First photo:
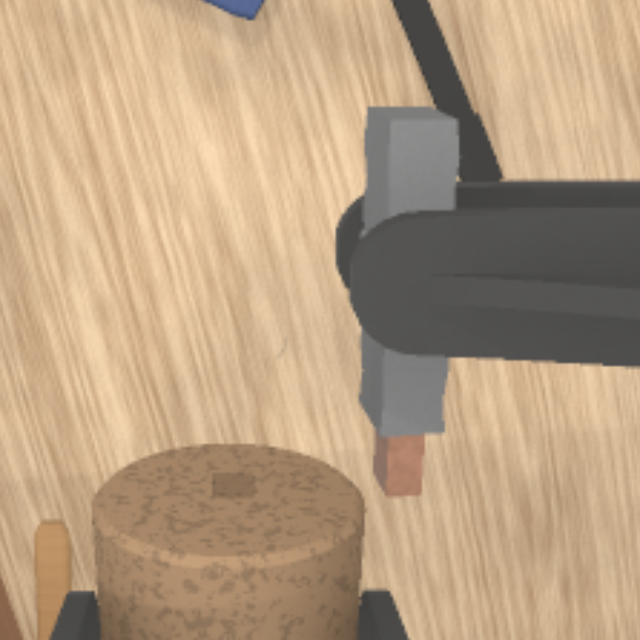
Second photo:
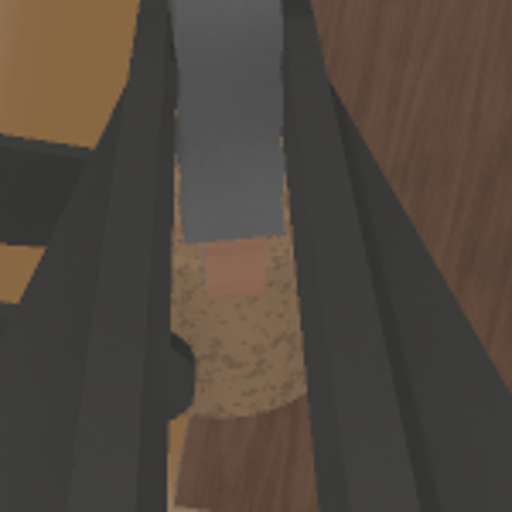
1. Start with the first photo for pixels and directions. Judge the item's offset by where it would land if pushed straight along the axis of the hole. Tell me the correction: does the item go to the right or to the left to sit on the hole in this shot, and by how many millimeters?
To the left, 19 millimeters
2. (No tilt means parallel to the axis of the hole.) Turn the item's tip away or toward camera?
toward
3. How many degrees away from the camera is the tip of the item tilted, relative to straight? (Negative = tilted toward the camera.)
2°
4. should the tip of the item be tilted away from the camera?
no
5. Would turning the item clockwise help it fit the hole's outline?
Yes.
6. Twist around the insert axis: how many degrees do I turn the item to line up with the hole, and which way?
7°, clockwise
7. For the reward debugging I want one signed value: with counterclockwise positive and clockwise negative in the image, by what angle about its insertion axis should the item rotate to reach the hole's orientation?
-7°
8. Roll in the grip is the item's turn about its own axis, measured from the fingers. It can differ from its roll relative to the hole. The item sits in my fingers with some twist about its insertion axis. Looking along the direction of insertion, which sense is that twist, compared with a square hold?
Counterclockwise
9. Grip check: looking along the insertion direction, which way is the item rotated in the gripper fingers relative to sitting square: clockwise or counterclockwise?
Counterclockwise
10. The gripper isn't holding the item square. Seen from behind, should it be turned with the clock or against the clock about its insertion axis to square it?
It should be turned with the clock.
